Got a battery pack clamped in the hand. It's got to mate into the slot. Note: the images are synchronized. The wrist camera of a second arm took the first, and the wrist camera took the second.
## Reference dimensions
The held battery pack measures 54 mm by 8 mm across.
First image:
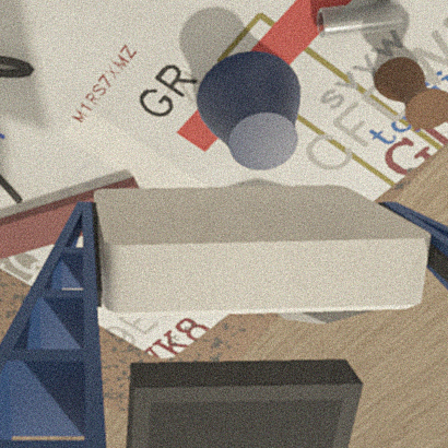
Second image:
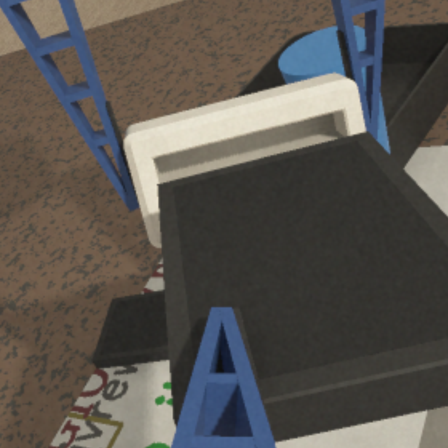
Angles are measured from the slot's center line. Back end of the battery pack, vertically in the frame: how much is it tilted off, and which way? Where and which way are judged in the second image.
7°, down

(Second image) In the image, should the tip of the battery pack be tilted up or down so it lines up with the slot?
down

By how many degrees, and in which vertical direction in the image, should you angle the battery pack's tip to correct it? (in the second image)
7° down

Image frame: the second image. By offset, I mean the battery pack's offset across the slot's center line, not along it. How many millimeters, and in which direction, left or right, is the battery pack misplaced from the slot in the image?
0.7 mm, right

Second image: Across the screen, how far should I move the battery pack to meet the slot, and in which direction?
0.7 mm to the left

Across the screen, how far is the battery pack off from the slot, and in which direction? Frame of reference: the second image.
0.7 mm to the right

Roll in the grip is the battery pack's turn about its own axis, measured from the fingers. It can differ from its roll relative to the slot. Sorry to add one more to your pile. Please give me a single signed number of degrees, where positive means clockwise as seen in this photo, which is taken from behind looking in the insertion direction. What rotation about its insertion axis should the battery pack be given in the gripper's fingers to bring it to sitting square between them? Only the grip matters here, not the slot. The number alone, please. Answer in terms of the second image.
16

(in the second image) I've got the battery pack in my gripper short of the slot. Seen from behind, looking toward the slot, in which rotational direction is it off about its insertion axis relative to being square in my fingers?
Counter-clockwise

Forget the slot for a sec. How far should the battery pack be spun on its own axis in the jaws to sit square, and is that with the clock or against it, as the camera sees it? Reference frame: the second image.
16 degrees with the clock

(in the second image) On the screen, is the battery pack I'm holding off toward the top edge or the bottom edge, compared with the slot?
bottom

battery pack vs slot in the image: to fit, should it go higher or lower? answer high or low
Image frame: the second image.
high
